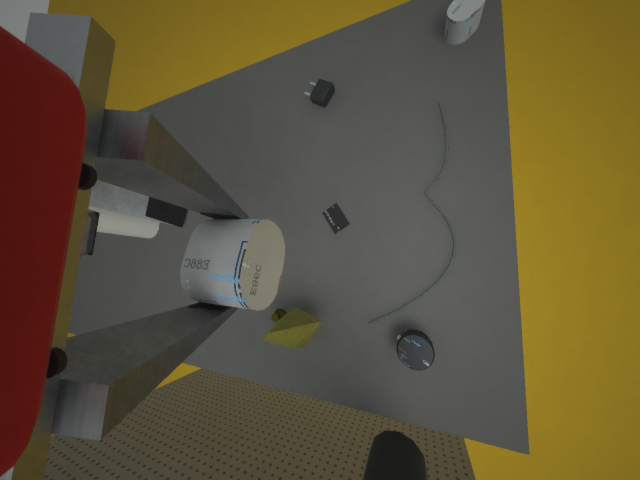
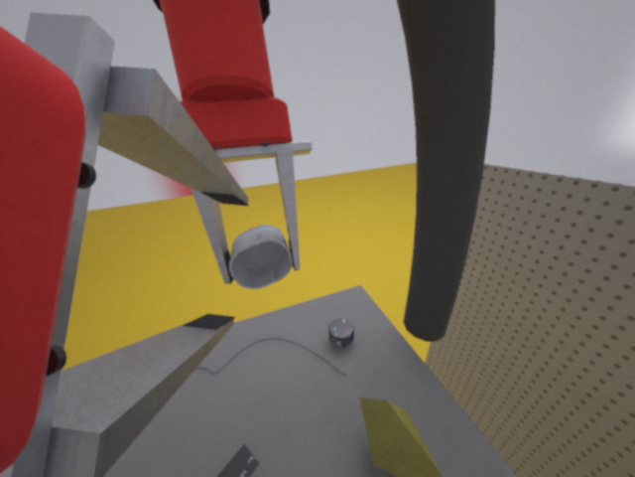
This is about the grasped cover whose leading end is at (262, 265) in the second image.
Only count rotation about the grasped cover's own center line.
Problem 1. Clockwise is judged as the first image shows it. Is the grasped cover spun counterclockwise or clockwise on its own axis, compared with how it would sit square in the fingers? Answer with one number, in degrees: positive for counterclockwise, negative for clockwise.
-13.6

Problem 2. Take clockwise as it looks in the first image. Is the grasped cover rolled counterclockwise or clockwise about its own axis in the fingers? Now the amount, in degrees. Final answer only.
13.6 deg clockwise
